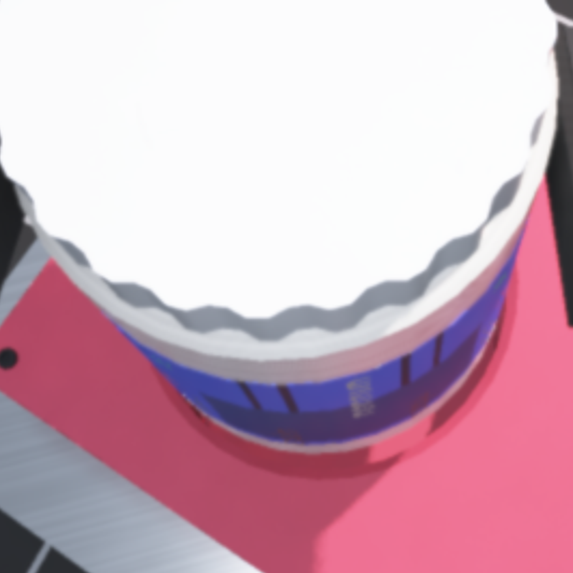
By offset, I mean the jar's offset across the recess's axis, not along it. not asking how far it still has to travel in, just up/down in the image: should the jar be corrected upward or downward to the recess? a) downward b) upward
b

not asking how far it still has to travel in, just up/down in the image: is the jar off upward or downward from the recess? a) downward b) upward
a
